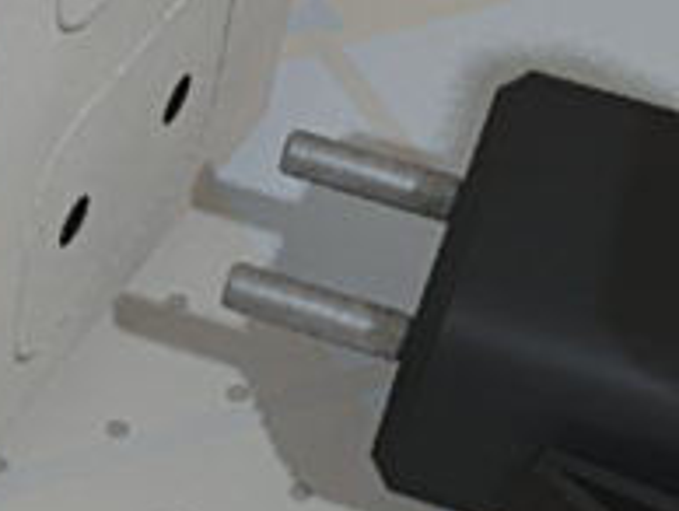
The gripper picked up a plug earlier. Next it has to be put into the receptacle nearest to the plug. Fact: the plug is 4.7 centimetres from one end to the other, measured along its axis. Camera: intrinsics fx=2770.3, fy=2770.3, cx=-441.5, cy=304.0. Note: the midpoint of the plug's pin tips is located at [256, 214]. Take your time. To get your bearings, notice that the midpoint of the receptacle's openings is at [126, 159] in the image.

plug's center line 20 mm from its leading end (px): [478, 283]
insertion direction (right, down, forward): [-0.80, -0.43, 0.42]
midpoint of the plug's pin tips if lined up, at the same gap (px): [254, 218]
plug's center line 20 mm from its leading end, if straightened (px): [463, 310]
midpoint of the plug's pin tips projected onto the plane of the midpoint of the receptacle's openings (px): [128, 155]
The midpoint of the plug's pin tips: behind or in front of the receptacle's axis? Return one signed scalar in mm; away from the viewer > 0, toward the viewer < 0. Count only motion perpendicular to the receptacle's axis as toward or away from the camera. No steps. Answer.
0
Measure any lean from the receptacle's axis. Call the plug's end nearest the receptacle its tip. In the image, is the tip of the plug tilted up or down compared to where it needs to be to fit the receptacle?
down
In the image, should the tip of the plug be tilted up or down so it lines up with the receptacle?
up
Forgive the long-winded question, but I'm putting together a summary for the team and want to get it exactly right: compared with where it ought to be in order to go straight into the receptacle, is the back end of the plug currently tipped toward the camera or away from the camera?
Away
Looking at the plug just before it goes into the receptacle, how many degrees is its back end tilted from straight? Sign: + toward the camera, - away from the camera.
-9°
